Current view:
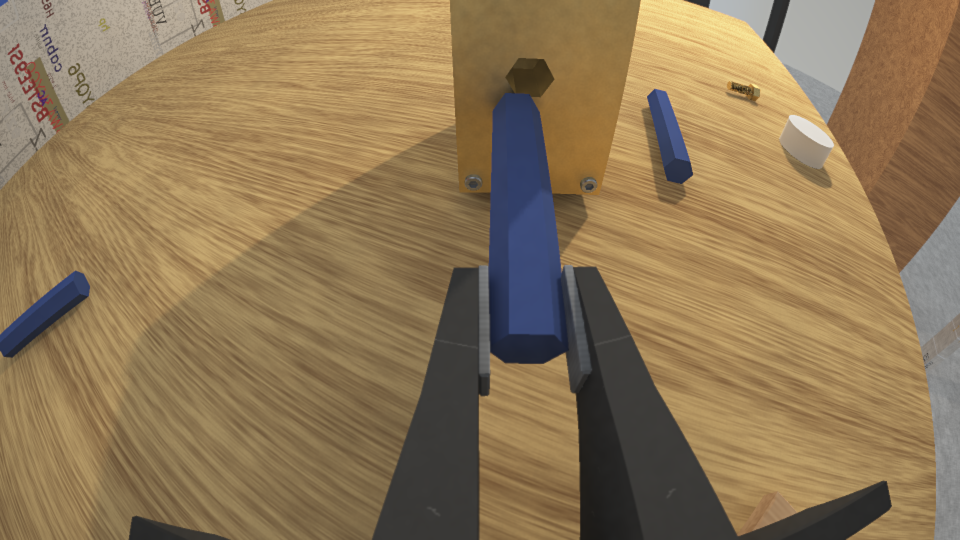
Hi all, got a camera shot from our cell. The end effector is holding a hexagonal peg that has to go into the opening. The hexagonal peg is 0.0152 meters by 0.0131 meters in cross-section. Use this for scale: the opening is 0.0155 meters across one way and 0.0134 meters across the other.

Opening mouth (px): [530, 78]
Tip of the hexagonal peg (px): [516, 111]
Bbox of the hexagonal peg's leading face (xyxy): [494, 93, 538, 128]
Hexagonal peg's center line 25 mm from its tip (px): [519, 156]
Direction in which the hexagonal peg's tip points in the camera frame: [0.04, -0.81, 0.59]
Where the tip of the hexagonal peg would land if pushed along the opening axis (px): [516, 108]
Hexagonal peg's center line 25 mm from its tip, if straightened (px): [522, 152]
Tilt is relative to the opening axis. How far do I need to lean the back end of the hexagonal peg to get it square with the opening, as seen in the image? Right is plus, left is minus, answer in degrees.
2.1°
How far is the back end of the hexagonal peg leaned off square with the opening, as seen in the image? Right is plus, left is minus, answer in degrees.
-2.1°
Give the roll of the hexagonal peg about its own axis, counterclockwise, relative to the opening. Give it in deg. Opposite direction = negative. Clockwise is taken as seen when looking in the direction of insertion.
0.0
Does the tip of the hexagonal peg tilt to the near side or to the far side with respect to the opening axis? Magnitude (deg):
2.5 degrees to the near side
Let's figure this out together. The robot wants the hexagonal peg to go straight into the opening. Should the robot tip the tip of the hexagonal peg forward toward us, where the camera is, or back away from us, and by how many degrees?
Back away from us, 2.5 degrees.
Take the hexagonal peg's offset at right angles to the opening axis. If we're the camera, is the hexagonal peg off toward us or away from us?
away from us
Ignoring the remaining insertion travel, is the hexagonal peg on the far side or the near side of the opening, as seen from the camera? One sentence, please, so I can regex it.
It is on the far side.
